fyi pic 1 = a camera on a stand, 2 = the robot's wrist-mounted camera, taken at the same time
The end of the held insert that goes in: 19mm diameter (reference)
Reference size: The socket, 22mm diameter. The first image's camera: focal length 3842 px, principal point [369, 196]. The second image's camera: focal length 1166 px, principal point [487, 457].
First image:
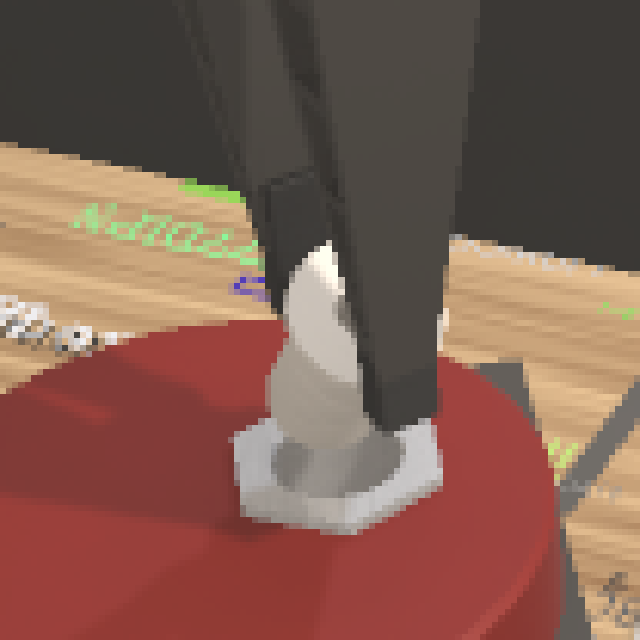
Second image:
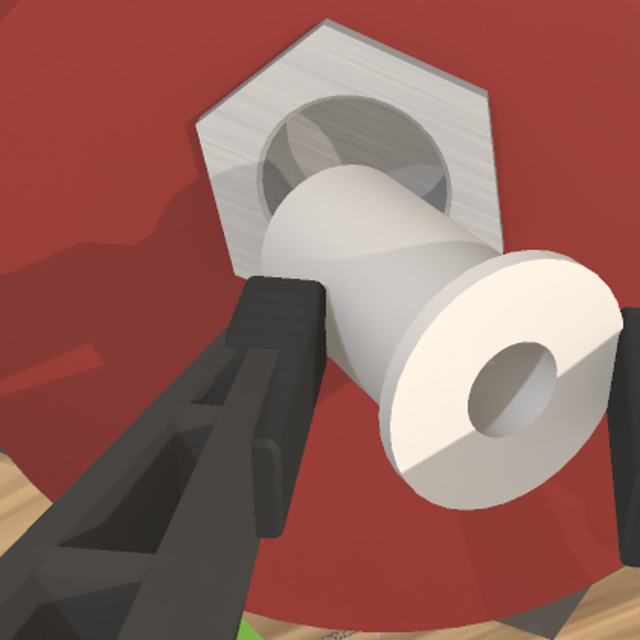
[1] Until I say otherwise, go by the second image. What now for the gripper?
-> Swing the held insert's back end 33° left and 13° to the far side, pivoting on its tip. Then slide it straight in.
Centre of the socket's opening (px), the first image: [336, 455]
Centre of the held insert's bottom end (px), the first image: [322, 397]
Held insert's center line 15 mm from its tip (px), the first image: [341, 360]
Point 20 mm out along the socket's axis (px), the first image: [323, 358]
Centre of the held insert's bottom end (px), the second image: [341, 248]
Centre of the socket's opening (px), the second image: [354, 191]
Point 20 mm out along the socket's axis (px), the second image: [331, 272]
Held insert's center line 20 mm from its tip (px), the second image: [434, 325]
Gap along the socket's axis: 12.5 mm
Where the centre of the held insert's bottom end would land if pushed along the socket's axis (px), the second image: [354, 199]
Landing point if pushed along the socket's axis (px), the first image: [330, 458]
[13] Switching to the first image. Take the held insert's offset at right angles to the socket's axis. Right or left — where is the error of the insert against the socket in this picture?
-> Left
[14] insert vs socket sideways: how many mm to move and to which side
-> 1.0 mm, right
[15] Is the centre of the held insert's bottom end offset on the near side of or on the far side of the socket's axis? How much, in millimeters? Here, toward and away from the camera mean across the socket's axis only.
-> Near side, 0.4 mm
